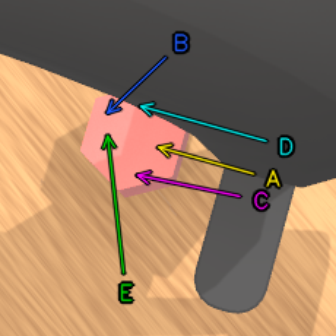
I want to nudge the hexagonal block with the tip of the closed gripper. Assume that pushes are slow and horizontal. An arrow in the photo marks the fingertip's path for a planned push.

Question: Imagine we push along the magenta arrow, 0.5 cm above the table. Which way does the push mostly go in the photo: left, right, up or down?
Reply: left

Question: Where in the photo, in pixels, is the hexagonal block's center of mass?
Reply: (136, 142)

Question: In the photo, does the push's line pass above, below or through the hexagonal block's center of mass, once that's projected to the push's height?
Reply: Below it

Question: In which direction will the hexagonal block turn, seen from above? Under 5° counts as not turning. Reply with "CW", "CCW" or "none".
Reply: CW
